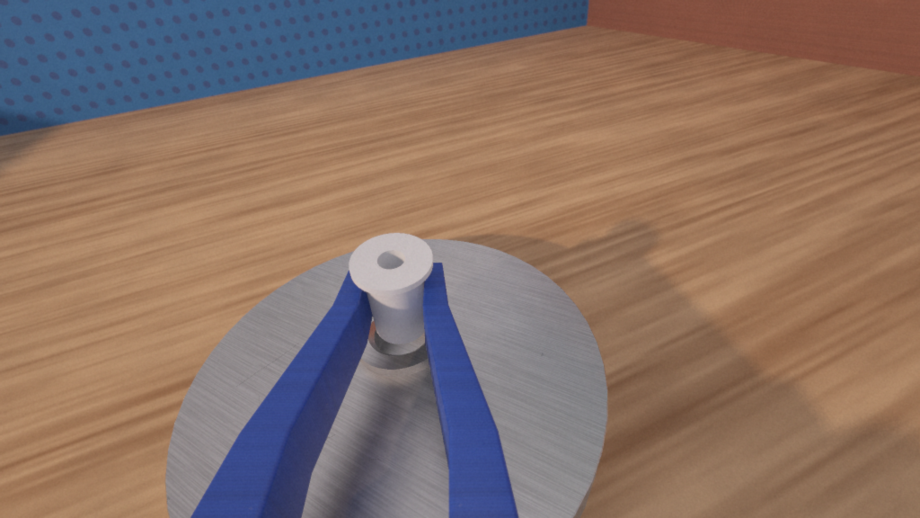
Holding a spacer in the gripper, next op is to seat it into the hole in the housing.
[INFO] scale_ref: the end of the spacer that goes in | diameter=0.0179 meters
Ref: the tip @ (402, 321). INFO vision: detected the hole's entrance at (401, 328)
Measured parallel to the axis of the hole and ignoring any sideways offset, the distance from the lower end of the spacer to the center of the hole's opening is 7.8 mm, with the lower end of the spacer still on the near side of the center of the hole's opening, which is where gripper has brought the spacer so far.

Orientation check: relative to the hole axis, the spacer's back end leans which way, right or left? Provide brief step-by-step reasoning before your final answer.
Tip at (402, 321)
20 mm back along its center line: (395, 281)
If it were straight, that would be at (390, 278)
The difference has a component of 3.6 px right
At about 3.29 px/mm, that's 3.6 / 3.29 = 1.1 mm
Its back end leans asin(1.1 / 20) = 3° that way, so its tip points left
=> Right
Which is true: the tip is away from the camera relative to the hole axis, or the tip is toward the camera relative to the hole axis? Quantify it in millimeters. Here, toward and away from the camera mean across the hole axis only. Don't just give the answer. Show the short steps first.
Tip at (402, 321), hole at (401, 328)
Gap along the axis ≈ 7.8 mm
Pushed straight in, it lands at (406, 336)
Its miss has a component of 9.6 px toward the camera
Scale that way ≈ 2.08 px/mm
Offset = 9.6 / 2.08 = 4.6 mm
=> 4.6 mm toward
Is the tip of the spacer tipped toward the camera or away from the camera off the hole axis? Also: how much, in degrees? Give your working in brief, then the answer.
Tip at (402, 321)
20 mm back along its center line: (395, 281)
If it were straight, that would be at (390, 278)
The difference has a component of 4.1 px toward the camera
At about 2.07 px/mm, that's 4.1 / 2.07 = 2.0 mm
Its back end leans asin(2.0 / 20) = 6° that way, so its tip points away from the camera
=> 6° away
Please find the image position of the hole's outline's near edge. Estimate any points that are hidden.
(407, 349)
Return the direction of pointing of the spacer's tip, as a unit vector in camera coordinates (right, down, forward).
[0.01, 0.74, 0.67]
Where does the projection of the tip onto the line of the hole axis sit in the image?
(397, 313)
